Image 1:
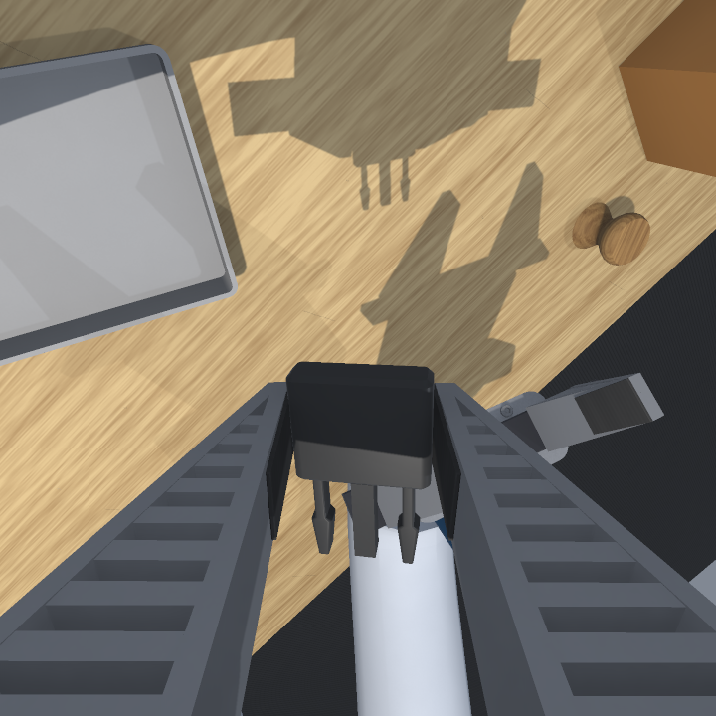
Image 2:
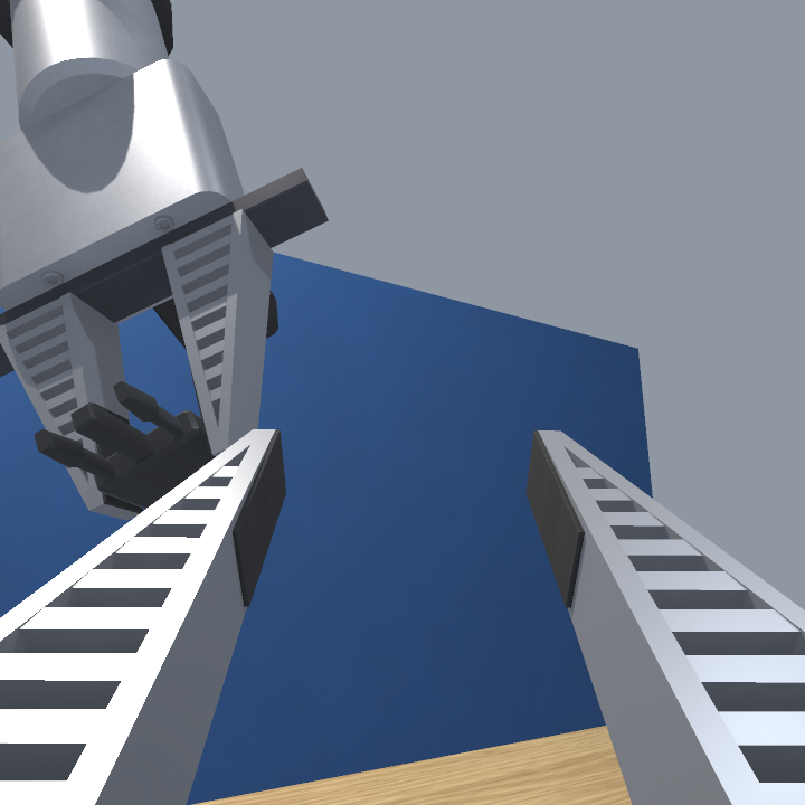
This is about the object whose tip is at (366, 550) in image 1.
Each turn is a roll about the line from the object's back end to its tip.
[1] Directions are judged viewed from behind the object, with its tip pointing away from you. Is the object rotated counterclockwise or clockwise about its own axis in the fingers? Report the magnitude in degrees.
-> Clockwise, 10°
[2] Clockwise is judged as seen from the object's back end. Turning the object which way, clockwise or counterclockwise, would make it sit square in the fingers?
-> Counterclockwise
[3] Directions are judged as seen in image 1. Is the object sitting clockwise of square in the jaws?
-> Yes
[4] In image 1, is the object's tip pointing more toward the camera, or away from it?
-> Away
